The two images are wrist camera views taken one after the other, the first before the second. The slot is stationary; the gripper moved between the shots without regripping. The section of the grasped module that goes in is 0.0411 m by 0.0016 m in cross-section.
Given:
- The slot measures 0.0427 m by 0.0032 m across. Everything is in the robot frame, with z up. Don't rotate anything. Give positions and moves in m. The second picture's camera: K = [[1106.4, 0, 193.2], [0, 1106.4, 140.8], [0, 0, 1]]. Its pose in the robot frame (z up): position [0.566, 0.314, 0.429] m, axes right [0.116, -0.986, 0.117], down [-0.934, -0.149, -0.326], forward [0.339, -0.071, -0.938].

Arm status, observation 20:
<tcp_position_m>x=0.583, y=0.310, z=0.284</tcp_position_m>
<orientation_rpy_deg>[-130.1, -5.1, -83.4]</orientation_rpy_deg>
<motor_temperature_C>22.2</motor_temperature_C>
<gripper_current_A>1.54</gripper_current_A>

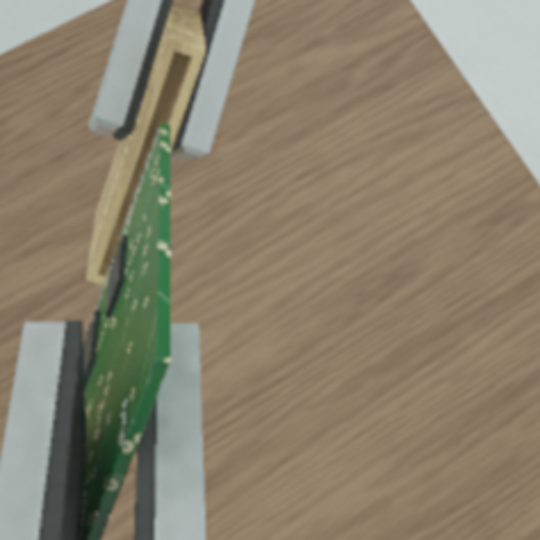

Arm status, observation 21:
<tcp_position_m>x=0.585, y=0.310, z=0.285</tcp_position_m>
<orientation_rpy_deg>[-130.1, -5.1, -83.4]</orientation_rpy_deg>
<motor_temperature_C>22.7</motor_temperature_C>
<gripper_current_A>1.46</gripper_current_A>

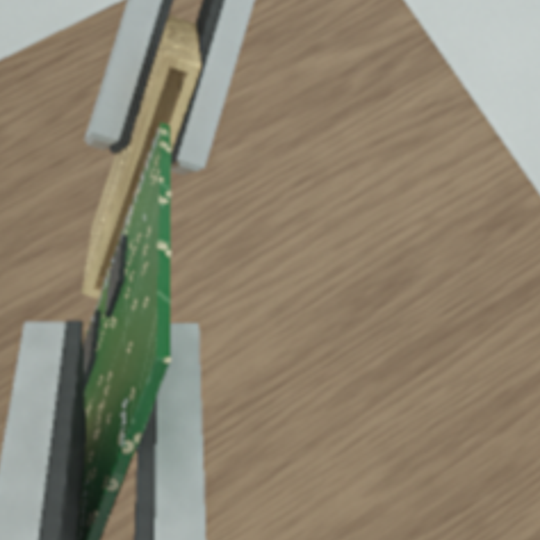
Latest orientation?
[-130.1, -5.1, -83.4]
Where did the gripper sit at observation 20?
x=0.583, y=0.310, z=0.284
